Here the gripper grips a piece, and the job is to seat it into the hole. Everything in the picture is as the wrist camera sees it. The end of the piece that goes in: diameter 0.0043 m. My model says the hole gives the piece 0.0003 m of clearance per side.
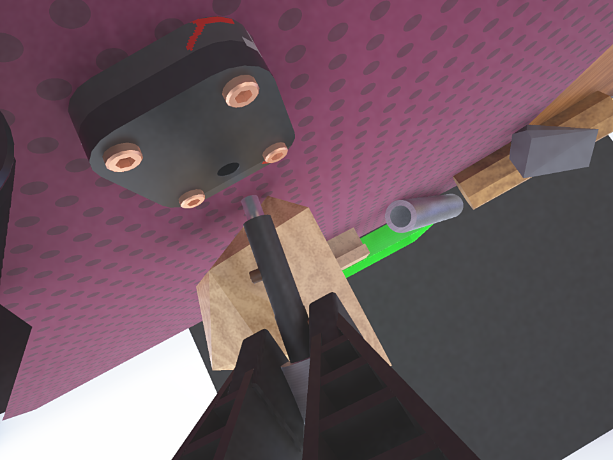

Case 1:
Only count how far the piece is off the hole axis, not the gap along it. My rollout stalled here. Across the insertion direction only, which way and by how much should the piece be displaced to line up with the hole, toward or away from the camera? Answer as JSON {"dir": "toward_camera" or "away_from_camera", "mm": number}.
{"dir": "toward_camera", "mm": 15.8}
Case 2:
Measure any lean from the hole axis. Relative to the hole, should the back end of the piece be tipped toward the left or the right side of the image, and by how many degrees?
Toward the right side, 7.1 degrees
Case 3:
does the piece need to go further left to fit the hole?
yes
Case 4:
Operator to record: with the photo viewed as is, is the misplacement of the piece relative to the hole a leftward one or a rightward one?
Rightward
